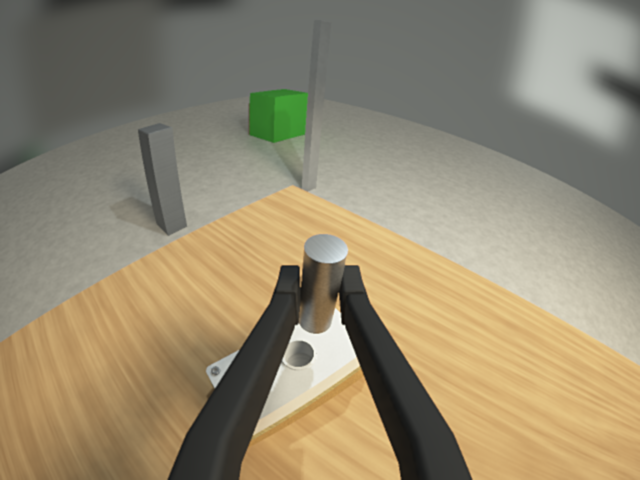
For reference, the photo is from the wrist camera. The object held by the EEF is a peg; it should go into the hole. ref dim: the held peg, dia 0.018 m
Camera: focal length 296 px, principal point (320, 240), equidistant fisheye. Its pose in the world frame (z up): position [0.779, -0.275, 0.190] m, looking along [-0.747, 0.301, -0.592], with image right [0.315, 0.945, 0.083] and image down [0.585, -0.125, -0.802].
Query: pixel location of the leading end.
(315, 319)
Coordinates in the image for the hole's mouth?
(298, 353)
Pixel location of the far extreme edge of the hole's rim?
(298, 340)
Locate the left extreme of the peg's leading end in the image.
(298, 319)
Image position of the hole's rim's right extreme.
(314, 352)
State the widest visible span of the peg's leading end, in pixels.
34 px
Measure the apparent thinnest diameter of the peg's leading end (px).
27 px
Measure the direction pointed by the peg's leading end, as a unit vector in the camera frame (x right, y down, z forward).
[-0.10, 0.77, 0.63]
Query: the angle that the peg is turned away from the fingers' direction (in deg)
76.8°
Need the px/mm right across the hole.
1.7
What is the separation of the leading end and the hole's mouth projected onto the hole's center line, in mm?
25.6 mm
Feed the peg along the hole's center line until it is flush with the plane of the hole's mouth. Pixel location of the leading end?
(315, 343)
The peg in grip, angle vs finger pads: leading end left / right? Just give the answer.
left
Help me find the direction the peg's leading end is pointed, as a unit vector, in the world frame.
[-0.06, 0.00, -1.00]
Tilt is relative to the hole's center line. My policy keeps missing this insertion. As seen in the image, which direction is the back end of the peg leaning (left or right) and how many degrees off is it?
Right, 5.7 degrees
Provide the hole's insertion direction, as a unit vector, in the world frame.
[-0.03, 0.10, -0.99]
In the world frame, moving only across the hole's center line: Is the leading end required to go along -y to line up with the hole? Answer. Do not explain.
yes
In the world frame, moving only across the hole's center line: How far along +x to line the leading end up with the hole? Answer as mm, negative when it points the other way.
3.5
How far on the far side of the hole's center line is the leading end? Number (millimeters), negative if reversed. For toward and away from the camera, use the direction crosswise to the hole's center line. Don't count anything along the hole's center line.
6.1
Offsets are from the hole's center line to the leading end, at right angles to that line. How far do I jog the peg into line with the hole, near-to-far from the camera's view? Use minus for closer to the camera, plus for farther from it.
-6.1 mm
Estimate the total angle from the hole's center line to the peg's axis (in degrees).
5.7°
